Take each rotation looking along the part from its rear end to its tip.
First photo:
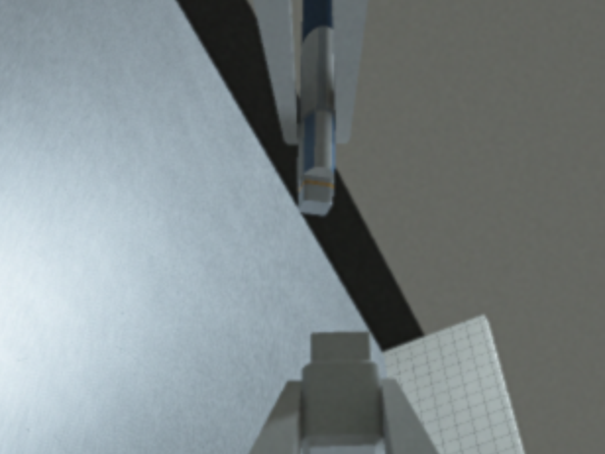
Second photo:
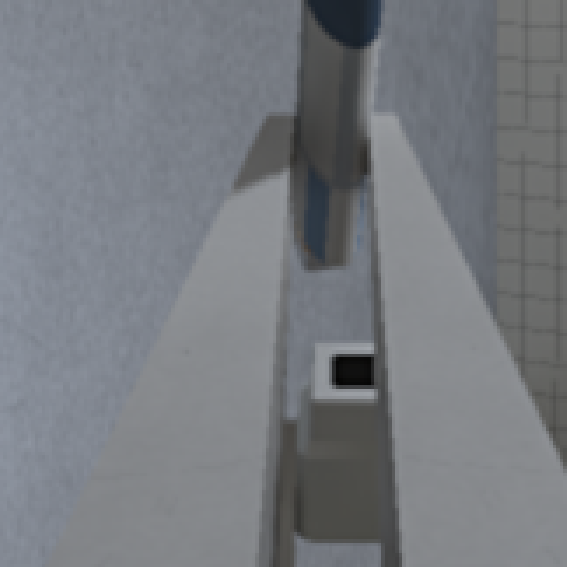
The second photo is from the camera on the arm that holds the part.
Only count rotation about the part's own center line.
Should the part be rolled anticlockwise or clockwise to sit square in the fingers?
Clockwise
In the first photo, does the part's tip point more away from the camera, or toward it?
Toward
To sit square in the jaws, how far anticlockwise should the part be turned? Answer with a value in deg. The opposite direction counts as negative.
-15
